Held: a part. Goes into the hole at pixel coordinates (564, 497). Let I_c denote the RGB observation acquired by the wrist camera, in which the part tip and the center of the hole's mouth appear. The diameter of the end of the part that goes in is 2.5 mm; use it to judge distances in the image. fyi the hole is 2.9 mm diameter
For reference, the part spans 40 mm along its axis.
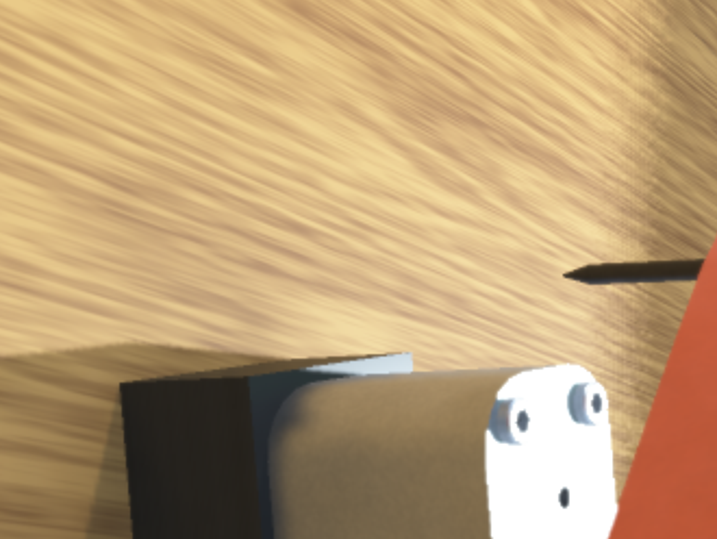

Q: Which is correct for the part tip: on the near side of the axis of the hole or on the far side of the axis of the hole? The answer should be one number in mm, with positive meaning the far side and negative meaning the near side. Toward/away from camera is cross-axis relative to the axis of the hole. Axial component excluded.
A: -10.2

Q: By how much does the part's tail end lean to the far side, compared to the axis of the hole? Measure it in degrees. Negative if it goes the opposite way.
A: 3.1

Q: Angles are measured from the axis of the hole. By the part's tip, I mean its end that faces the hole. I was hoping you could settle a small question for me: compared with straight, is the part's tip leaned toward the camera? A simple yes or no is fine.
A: Yes

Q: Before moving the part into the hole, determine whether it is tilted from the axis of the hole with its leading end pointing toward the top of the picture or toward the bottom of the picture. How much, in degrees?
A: Up, 1.4°

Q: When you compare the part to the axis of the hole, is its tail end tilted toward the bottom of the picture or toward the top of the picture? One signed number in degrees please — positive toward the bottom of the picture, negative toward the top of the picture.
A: 1.4
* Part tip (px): (562, 275)
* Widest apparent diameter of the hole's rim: 23 px
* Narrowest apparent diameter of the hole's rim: 12 px
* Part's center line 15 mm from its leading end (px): (676, 270)
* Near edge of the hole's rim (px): (558, 498)
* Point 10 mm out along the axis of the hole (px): (633, 497)
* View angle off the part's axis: 60.7°
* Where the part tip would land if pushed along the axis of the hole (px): (512, 279)
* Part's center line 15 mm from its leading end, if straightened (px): (673, 267)
